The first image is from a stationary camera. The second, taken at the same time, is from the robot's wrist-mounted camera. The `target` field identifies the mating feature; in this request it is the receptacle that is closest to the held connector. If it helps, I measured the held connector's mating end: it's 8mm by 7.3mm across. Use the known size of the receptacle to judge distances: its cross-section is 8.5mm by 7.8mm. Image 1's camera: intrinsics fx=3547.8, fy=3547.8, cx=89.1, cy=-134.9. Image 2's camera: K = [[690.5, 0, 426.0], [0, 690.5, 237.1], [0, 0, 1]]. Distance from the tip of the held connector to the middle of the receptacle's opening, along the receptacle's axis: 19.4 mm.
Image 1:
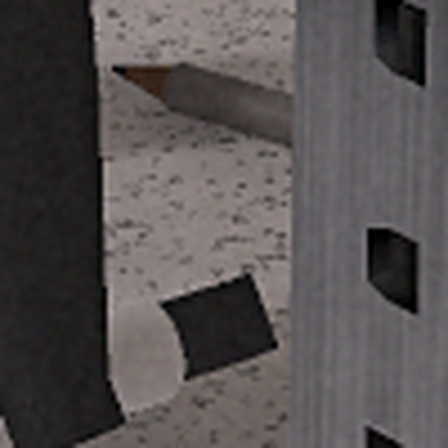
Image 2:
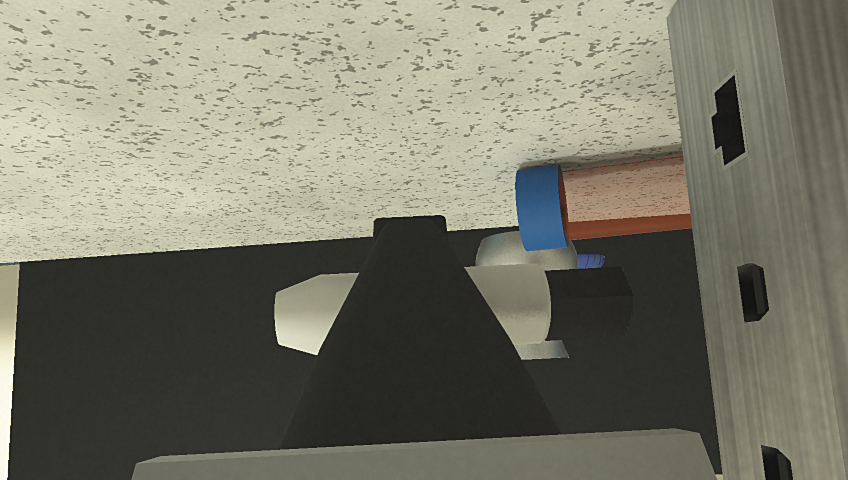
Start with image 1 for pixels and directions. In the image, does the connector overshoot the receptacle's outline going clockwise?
No.
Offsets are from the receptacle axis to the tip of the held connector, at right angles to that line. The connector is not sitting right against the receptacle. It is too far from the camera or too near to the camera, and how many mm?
Too far from the camera, by 0.7 mm.
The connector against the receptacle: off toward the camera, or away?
away
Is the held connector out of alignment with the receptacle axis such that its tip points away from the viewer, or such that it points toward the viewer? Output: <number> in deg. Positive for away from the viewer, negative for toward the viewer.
-2
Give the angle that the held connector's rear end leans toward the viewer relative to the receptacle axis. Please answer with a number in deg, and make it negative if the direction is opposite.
-2
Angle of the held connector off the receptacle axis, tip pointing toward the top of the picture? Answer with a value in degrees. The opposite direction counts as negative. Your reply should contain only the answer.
-3
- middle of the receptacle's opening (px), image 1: [393, 267]
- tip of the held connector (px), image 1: [248, 318]
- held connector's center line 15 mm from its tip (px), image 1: [129, 357]
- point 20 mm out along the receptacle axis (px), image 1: [249, 323]
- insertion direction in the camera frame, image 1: [0.78, -0.22, 0.59]
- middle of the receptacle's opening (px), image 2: [752, 291]
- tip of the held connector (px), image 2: [623, 298]
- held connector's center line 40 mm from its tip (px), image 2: [343, 314]
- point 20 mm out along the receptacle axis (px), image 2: [616, 298]
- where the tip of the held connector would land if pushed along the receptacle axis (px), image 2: [756, 291]
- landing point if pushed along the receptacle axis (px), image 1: [387, 264]
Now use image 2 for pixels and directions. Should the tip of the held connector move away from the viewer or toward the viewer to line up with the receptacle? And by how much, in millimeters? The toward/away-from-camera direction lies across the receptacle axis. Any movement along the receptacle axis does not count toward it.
away, 0.9 mm
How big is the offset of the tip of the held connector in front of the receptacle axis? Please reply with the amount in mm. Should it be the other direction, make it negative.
+0.9
